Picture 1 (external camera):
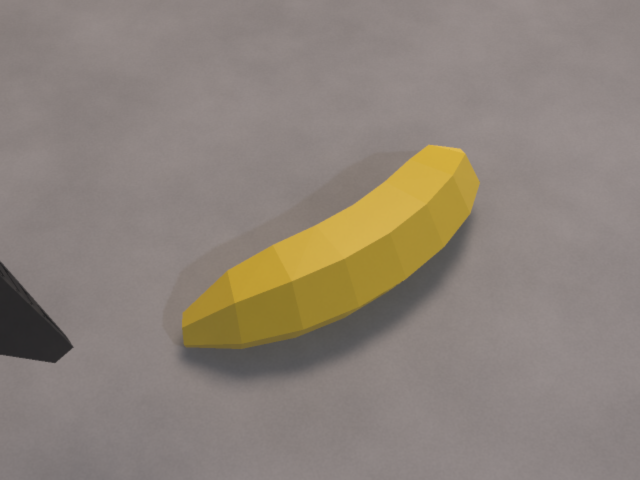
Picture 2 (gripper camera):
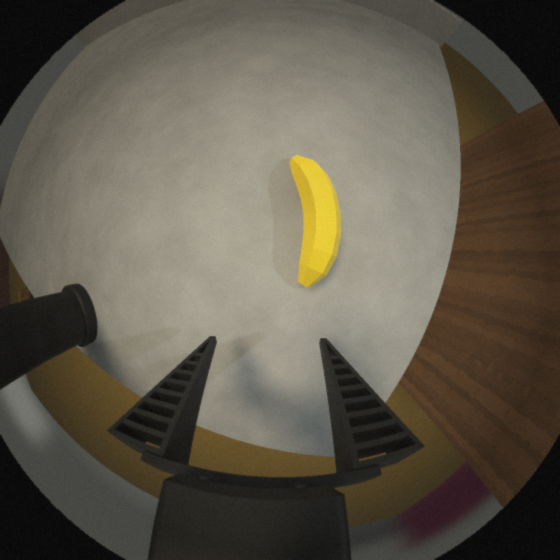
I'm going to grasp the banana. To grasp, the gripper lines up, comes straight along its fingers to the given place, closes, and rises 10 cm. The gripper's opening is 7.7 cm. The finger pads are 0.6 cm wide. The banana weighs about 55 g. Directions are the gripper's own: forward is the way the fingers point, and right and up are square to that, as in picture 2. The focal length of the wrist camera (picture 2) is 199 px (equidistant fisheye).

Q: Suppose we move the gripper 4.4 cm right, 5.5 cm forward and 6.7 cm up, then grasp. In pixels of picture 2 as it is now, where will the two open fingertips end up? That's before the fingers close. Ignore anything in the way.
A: [275, 231] and [364, 234]

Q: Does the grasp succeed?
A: Yes
